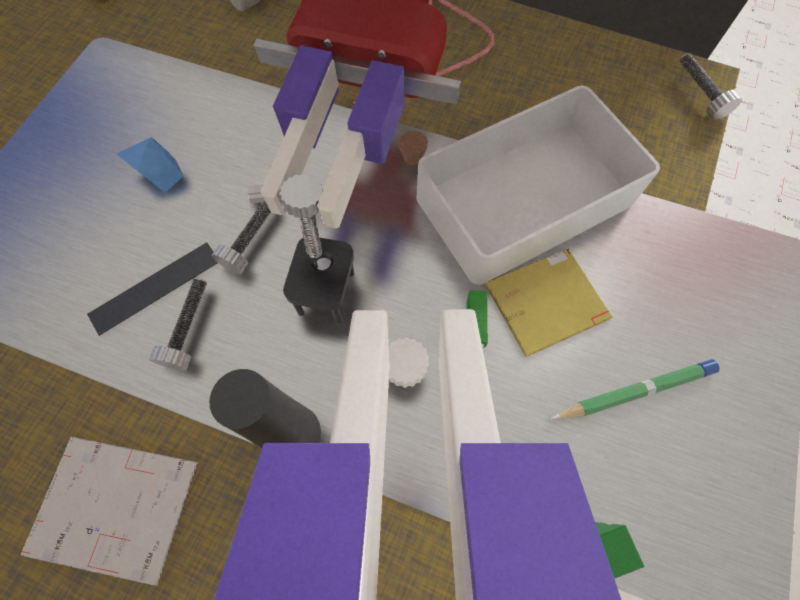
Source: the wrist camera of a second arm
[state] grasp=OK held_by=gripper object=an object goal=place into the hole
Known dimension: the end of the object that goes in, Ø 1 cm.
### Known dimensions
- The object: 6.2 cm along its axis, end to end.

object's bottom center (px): (314, 252)
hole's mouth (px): (322, 260)
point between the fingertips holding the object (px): (299, 212)
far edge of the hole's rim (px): (319, 253)
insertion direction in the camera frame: [0.00, 0.38, 0.92]
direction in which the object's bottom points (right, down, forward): [-0.04, 0.46, 0.89]
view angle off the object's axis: 33.5 degrees
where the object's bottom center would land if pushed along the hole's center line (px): (315, 254)
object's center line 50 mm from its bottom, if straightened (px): (300, 211)
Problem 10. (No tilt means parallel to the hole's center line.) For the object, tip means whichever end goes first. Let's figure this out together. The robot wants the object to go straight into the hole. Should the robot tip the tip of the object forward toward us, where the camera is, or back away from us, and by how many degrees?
Back away from us, 3.9 degrees.
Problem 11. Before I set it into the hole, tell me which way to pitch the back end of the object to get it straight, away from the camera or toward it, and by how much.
Toward the camera by 3.9°
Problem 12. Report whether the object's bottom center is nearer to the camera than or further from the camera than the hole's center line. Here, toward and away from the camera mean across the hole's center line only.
further
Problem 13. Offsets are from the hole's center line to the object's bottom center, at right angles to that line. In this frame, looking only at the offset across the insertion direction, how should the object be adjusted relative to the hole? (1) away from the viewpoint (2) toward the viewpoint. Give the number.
2
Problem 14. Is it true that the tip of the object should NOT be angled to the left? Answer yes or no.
yes
